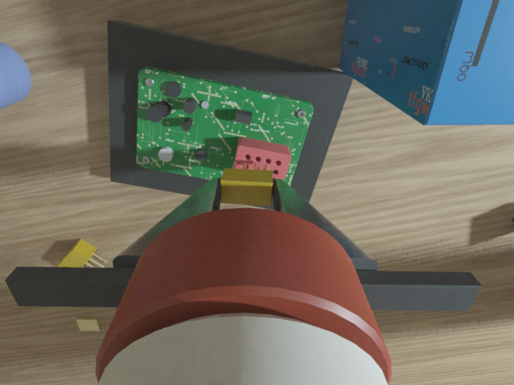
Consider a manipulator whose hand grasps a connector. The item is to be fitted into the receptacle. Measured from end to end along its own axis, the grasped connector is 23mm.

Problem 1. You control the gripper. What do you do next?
Swing the connector's back end 4.3 degrees right, pivoting on its leading end. Twist it 10.7 degrees clockwise, as seen from its back end. Shift the connector 5.6 mm right. Then push it straight in.
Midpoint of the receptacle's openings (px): (261, 165)
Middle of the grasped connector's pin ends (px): (250, 169)
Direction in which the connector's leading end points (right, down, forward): [0.07, -0.50, 0.86]
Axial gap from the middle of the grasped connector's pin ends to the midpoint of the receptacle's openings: 4.1 mm
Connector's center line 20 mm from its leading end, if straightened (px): (250, 190)
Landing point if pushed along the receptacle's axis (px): (250, 165)
